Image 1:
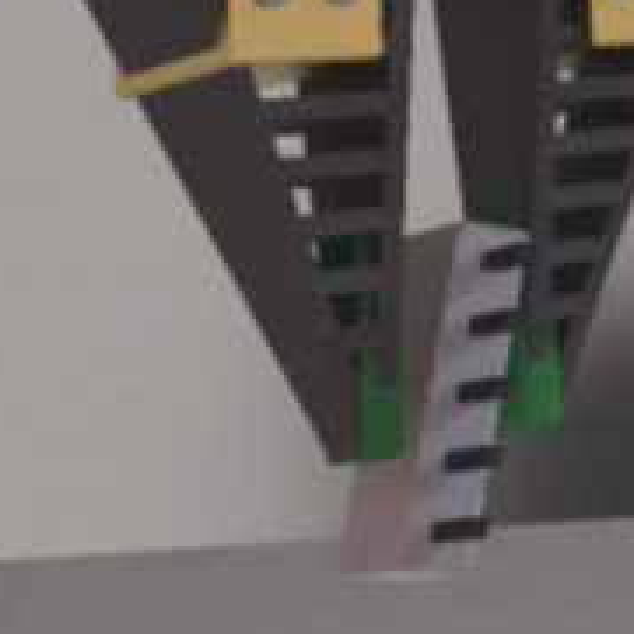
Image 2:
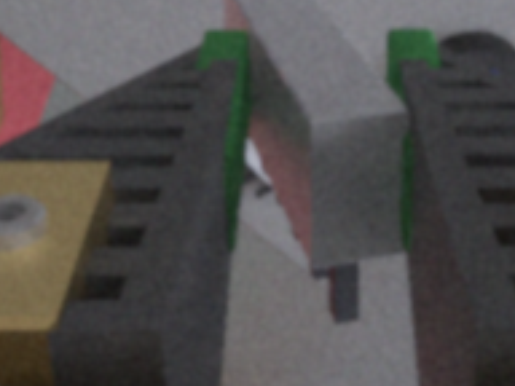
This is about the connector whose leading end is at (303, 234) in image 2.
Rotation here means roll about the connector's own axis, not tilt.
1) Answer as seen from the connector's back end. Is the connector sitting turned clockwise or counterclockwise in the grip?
Counterclockwise

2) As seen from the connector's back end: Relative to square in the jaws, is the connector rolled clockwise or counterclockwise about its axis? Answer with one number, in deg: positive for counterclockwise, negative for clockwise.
15.3
